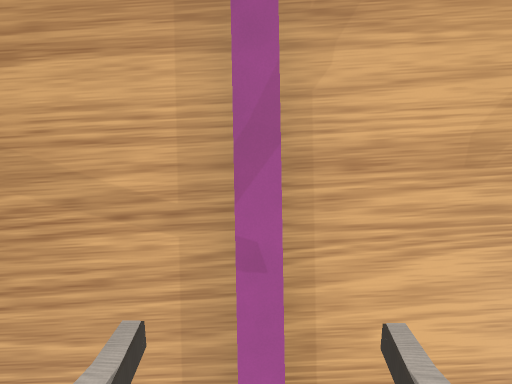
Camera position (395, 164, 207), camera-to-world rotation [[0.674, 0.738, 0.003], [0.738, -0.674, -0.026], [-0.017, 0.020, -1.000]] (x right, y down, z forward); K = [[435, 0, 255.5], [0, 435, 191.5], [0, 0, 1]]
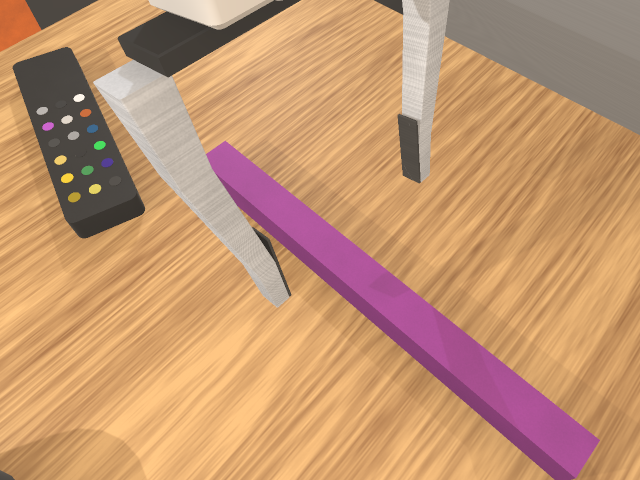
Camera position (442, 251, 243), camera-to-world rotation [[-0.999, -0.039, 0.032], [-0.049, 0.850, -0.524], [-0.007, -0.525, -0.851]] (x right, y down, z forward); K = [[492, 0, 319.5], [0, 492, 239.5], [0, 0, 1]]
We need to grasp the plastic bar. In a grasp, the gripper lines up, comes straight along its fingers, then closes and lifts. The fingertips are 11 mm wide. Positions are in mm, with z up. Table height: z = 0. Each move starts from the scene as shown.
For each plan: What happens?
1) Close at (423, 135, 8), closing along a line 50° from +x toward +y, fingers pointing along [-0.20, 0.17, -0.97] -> It's held firmly, and lifts cleanly.
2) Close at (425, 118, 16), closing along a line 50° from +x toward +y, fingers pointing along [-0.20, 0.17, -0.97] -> It's held firmly, and lifts cleanly.
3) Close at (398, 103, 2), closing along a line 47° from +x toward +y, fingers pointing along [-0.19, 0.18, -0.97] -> A finger hits the plastic bar on the way in.
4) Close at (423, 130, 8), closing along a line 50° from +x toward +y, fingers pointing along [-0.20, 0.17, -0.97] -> It's held firmly, and lifts cleanly.
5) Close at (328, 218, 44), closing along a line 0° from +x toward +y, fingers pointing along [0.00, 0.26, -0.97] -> The fingers miss it, and close on air.
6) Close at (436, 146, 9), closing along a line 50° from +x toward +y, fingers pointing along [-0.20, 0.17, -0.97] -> It's held firmly, and lifts cleanly.
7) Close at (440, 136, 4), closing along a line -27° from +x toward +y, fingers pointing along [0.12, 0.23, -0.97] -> A finger hits the plastic bar on the way in.
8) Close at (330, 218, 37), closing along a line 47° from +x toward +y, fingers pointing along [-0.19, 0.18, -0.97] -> The fingers miss it, and close on air.
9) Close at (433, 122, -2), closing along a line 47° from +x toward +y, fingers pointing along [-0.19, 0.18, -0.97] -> A finger hits the table on the way in.
